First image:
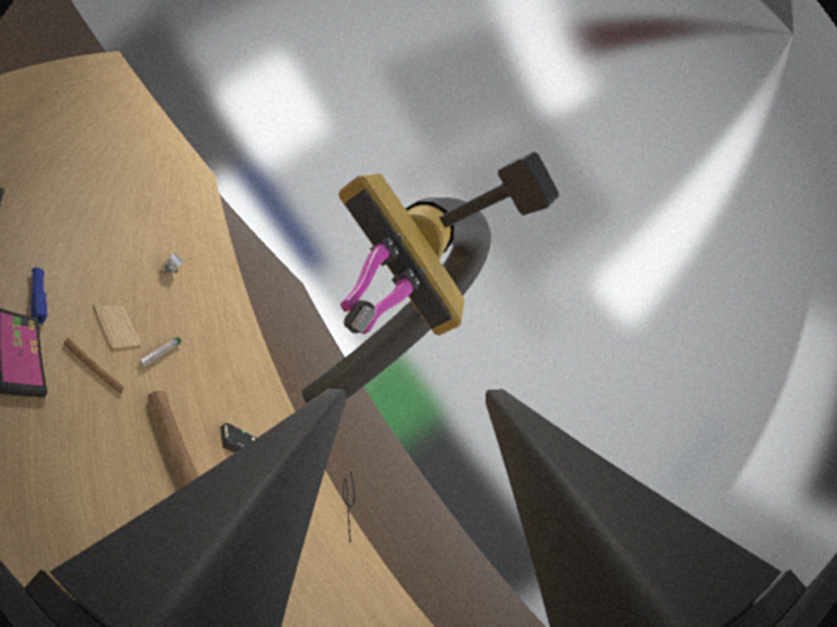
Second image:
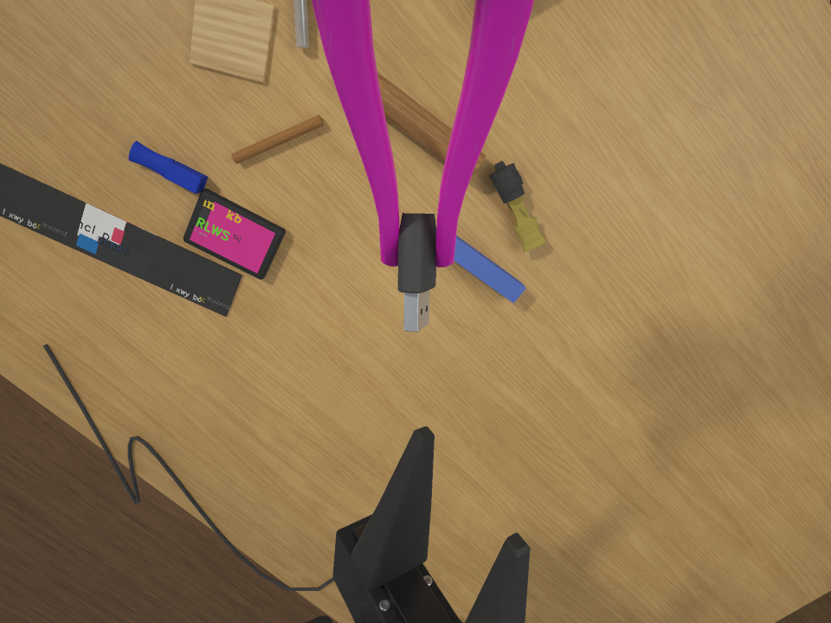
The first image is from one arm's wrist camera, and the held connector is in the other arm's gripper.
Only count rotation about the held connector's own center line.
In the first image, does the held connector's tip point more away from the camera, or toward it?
toward
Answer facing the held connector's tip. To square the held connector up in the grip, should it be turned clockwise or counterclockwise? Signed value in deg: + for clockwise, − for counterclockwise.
18
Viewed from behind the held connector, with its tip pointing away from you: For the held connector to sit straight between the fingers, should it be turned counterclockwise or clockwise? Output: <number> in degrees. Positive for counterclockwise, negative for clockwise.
18
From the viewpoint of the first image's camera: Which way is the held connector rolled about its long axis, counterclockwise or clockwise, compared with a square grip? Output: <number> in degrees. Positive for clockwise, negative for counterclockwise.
-18
